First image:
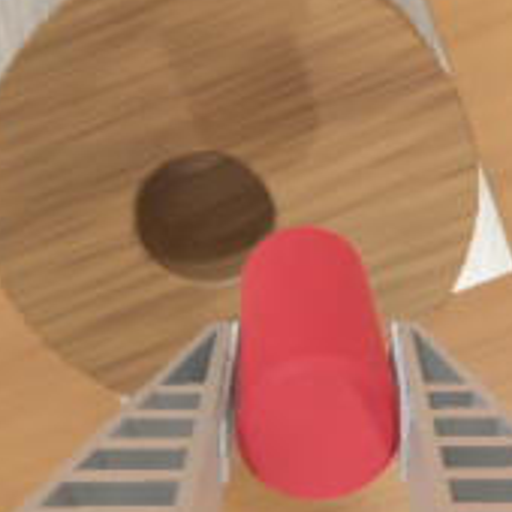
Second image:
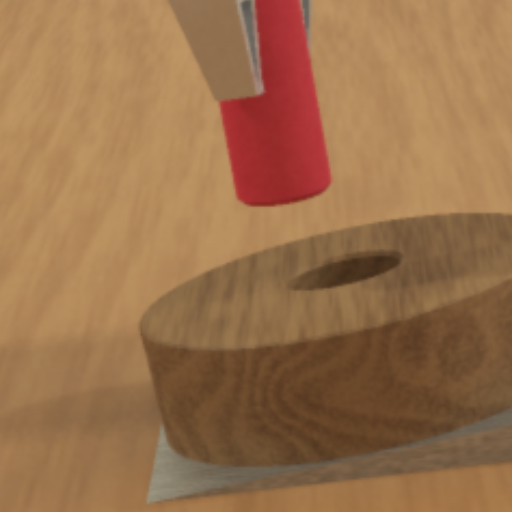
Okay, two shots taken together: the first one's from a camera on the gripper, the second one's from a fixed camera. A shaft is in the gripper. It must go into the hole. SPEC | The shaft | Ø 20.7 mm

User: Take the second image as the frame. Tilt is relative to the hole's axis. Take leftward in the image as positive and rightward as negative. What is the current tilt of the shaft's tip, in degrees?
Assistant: 3°
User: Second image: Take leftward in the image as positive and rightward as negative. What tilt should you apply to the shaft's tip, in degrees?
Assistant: -3°
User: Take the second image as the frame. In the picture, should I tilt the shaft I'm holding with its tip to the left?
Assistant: No
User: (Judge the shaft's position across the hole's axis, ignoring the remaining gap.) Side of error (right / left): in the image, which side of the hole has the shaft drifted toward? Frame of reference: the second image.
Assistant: Left
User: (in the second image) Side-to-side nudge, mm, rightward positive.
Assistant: 8.5 mm
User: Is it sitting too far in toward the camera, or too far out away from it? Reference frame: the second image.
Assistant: Too far in toward the camera
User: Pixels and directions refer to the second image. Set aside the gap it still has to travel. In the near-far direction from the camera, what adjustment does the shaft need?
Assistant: Move it farther from the camera.
